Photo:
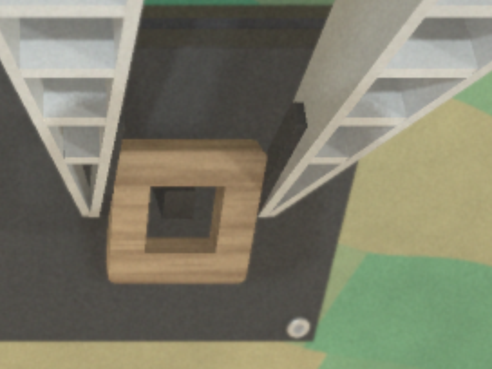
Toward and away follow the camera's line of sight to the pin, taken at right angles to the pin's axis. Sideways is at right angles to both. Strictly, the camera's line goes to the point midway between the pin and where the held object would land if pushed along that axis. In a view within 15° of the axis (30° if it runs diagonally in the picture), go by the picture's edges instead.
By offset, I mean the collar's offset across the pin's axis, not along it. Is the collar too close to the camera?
Yes.
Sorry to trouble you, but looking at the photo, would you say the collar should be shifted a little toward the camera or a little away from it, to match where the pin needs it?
away
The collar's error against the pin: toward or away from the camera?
Toward
